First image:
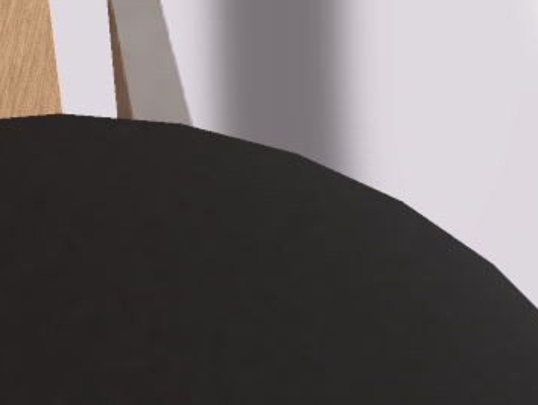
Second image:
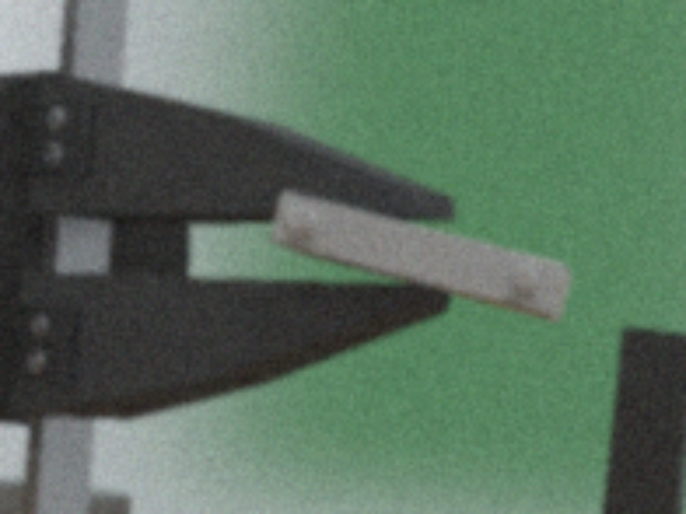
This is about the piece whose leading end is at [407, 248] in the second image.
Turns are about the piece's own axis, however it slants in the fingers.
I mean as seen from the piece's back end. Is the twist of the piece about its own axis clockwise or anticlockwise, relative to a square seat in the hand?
Anticlockwise

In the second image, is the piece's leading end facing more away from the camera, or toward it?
Toward

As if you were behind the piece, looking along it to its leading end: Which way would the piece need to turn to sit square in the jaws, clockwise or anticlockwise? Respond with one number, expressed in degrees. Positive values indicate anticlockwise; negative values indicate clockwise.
-11.3

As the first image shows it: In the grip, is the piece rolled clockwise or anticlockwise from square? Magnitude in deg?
Anticlockwise, 11.3°
